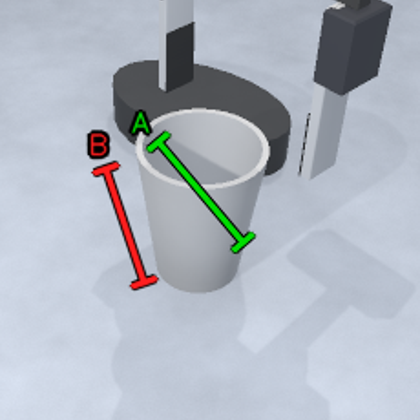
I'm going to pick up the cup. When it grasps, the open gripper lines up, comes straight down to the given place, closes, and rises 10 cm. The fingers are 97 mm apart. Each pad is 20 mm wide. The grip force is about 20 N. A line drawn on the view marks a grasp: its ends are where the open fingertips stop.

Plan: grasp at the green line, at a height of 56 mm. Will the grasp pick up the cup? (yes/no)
yes
